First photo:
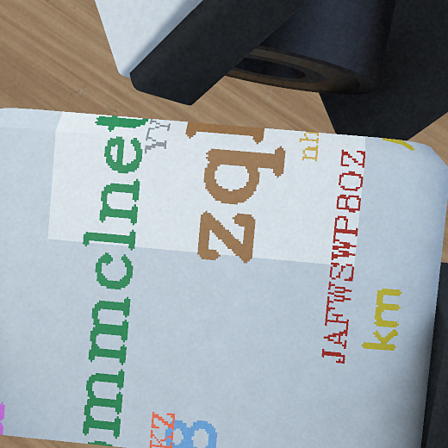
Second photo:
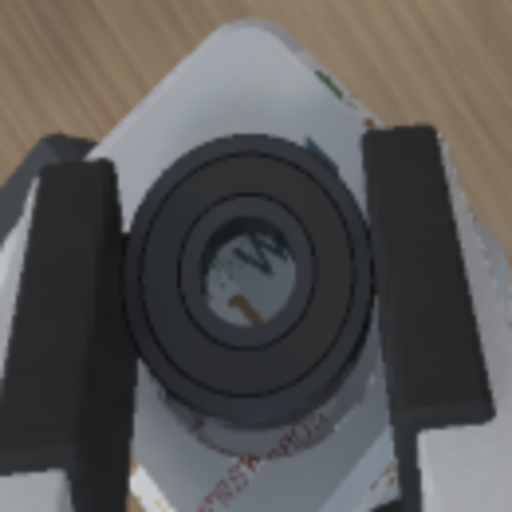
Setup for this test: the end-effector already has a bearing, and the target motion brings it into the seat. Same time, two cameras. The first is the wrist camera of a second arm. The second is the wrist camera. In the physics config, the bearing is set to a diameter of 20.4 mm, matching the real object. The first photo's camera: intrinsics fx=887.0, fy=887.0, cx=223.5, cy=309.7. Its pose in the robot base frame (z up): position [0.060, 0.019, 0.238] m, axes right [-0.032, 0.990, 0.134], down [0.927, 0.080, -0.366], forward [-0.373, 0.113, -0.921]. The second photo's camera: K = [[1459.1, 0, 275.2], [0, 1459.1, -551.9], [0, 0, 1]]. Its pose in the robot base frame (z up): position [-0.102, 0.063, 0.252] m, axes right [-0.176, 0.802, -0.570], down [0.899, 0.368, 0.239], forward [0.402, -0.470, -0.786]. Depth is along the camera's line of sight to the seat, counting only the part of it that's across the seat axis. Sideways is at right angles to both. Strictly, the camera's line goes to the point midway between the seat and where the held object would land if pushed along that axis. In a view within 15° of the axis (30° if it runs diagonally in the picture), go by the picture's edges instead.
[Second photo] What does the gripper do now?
Swing the bearing's tail end 6° away from the viewer, pivoting on its leading end. Then slide it straight in.
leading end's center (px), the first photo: (263, 67)
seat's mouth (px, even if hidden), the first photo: (257, 149)
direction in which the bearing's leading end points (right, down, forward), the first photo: [-0.19, 0.97, 0.12]
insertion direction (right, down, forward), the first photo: [-0.09, 0.99, 0.08]
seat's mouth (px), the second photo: (262, 310)
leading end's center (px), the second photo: (252, 286)
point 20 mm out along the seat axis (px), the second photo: (236, 238)
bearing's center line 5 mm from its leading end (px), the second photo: (248, 275)
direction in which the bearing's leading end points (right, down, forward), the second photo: [0.05, 0.63, 0.78]
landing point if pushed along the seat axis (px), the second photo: (261, 310)
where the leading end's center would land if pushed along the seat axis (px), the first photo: (255, 149)
